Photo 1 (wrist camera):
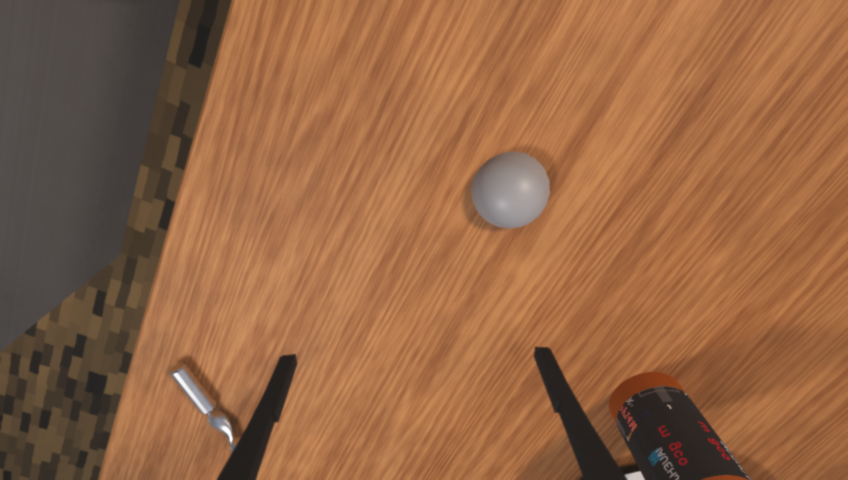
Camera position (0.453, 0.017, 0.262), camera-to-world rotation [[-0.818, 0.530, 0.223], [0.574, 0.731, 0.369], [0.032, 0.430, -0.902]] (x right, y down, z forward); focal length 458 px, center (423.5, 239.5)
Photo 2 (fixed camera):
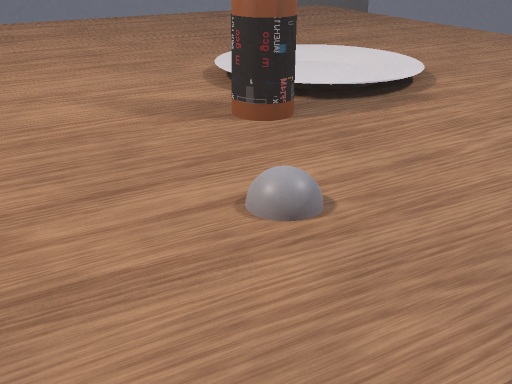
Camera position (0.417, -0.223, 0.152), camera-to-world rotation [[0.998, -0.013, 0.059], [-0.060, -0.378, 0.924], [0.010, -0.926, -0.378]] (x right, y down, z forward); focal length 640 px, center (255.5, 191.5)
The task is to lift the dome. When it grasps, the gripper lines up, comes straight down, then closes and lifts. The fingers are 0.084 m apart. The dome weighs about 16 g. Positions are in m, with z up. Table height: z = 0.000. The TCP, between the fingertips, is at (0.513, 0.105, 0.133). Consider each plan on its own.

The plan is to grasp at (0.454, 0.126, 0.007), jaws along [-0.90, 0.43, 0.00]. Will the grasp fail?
No.

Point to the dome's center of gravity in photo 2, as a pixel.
(284, 191)

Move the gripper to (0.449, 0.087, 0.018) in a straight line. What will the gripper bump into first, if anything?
Nothing
